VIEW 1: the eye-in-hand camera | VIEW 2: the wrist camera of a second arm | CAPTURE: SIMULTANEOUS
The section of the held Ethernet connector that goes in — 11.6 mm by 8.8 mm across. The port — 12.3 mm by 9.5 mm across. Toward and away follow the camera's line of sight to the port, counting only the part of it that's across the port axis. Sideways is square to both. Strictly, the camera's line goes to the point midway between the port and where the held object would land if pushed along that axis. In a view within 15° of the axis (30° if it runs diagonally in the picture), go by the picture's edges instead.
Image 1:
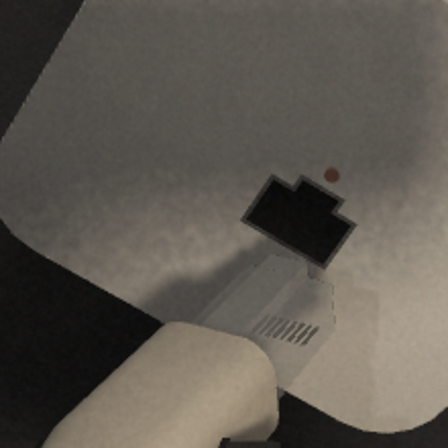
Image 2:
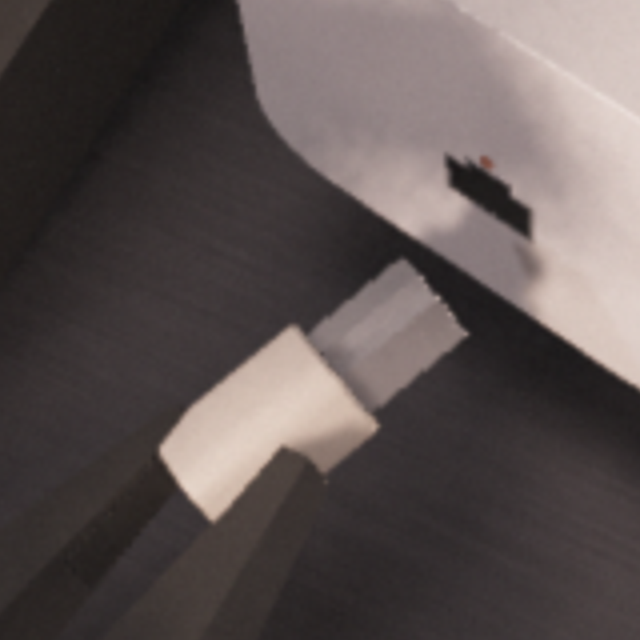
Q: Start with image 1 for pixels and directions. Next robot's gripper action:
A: Tilt the held Ethernet connector's tail end 17.1° to the right and 9.5° nearer to the camera, pivoting on its tip. Turn it 34.1° clockwise, as seen from its tail end. Move the held Ethernet connector 2.8 mm to the left and 0.7 mm nearer to the camera. Then guide it straight in.
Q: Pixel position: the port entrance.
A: (298, 222)
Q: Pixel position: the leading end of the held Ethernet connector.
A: (293, 295)
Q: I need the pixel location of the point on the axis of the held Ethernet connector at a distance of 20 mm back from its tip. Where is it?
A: (191, 406)
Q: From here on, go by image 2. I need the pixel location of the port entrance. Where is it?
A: (489, 197)
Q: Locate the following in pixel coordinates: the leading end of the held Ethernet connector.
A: (434, 295)
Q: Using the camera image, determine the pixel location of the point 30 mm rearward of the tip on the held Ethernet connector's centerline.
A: (239, 455)
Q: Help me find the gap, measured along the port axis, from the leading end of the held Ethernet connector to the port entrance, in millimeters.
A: 14.5 mm
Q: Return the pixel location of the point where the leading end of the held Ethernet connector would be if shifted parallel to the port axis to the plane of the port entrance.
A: (508, 210)
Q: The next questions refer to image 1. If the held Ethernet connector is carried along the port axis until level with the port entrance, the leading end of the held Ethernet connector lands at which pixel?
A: (316, 233)
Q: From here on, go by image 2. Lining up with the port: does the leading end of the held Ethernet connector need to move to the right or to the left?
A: Left
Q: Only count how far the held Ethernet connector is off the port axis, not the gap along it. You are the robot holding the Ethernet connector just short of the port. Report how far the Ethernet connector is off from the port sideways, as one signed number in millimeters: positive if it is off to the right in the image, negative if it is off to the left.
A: +2.8 mm
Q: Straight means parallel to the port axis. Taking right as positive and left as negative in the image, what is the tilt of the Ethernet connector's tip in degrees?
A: 9.6°
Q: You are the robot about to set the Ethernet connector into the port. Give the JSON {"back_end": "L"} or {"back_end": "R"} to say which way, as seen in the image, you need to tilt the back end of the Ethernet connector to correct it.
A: {"back_end": "R"}
